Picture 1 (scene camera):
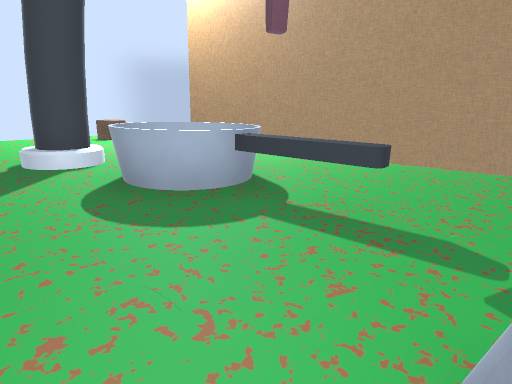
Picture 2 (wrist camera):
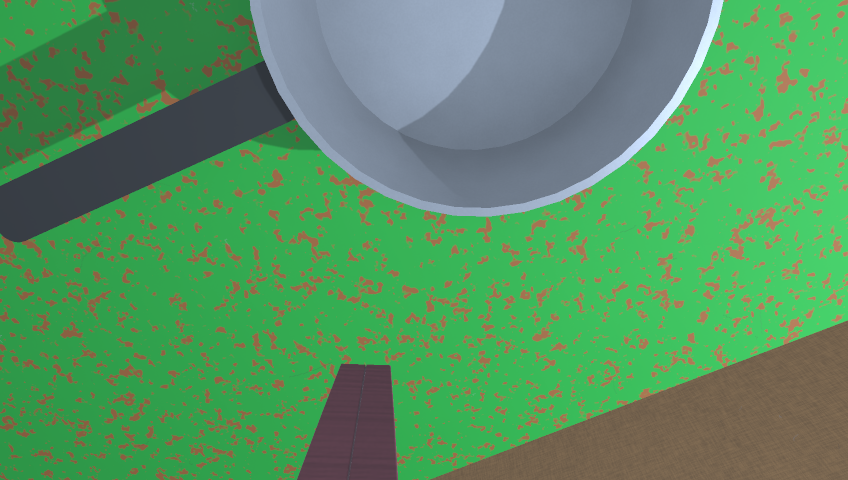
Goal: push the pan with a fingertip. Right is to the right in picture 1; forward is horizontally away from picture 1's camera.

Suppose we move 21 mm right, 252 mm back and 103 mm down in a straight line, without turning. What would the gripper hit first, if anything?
Nothing
